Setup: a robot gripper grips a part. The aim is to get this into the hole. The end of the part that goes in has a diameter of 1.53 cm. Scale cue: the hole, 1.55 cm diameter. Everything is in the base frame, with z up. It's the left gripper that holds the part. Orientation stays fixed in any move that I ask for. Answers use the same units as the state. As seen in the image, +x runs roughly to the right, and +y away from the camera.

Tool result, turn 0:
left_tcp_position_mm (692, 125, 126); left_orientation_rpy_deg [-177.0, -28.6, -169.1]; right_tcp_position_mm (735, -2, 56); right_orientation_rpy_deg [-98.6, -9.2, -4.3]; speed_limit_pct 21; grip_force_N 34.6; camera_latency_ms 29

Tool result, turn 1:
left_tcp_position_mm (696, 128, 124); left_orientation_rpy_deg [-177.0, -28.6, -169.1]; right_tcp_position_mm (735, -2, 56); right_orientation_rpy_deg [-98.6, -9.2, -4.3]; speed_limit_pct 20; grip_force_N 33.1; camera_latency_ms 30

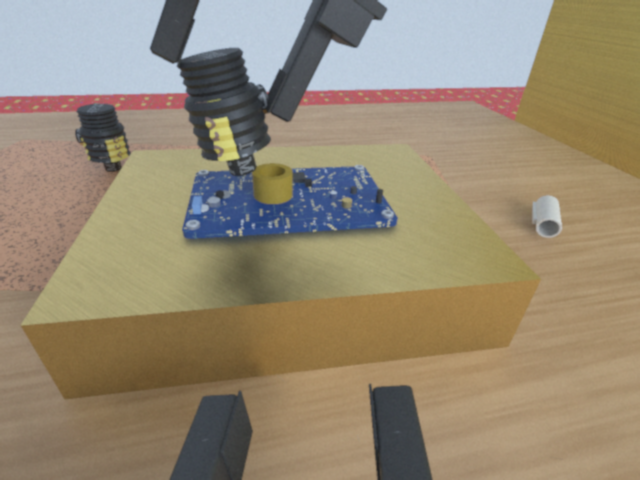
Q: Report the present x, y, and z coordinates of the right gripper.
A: (735, -2, 56)
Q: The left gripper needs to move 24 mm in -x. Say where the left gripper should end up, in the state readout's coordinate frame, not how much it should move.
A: (672, 128, 124)
